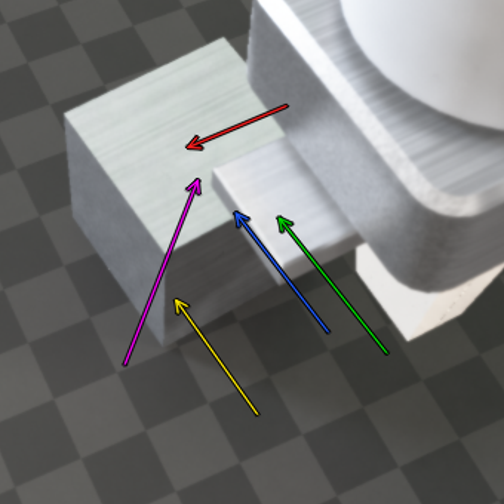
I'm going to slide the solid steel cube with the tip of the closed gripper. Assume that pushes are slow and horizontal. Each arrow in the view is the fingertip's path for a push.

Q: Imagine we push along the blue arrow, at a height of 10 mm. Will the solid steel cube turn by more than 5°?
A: Yes.
